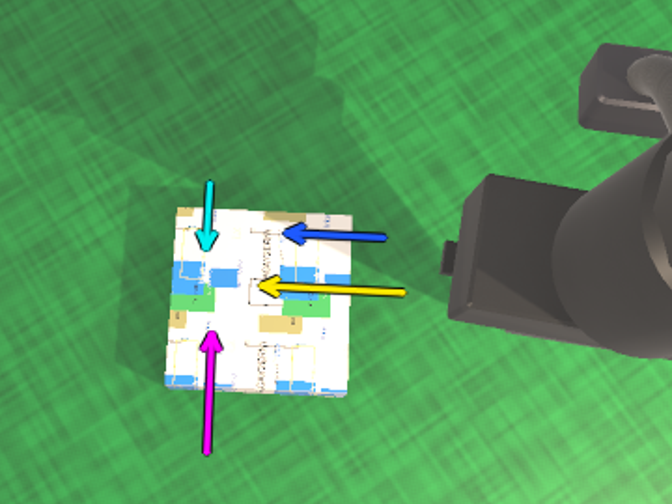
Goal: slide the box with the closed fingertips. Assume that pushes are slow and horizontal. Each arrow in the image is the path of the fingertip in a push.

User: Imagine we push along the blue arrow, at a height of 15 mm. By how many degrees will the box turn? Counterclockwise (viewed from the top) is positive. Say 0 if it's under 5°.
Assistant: 23
